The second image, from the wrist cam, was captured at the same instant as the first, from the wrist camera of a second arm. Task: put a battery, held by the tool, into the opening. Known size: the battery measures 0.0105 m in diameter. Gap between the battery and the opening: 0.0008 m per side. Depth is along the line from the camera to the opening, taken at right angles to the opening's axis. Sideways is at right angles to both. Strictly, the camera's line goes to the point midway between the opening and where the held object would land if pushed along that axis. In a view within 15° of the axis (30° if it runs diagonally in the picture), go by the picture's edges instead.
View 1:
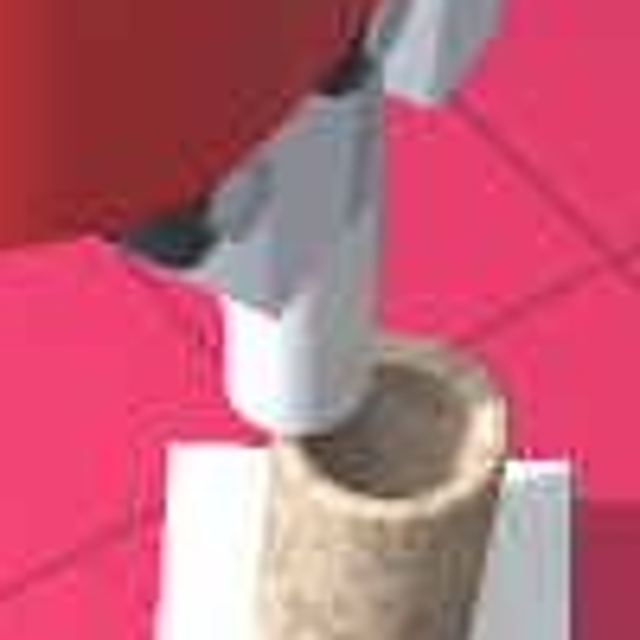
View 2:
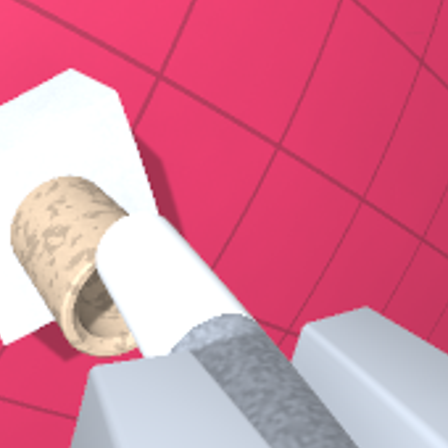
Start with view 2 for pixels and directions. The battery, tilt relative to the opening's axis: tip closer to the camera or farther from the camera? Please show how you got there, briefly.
If it were straight, the battery would be seen about 38° from end-on
It's seen about 33° from end-on
Its rear end leans 38 - 33 = 5° closer to the camera, so its tip points farther from the camera
Final answer: farther
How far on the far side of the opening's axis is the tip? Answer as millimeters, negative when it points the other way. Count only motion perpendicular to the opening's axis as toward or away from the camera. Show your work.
View 2: tip at [135, 251], opening at [125, 302]
View 1: tip at [298, 374], opening at [392, 421]
Let g be the gap along the axis, d the offset away from view 2's camera, and s the offset to the right in view 2
s ≈ 5.2 mm
In view 2 it looks -3.9 mm out along the axis: 0.66 g + 0.75 d - 0.03 s = -3.9
In view 1 it looks -7.2 mm across the axis (right is positive): 0.92 d - 0.4 s = -7.2
Solving: g = 0.7 mm, d = -5.6 mm
Final answer: -5.6
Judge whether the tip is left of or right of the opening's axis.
right
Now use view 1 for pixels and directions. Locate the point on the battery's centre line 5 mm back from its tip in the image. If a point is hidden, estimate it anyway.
[298, 336]
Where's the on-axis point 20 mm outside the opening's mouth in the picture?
[421, 230]
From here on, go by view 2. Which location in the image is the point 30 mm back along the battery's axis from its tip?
[239, 403]
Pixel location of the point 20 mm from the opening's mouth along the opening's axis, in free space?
[200, 395]
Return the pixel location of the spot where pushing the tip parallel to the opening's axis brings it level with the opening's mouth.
[133, 248]
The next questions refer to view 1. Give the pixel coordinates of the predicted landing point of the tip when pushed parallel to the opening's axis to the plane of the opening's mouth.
[297, 381]
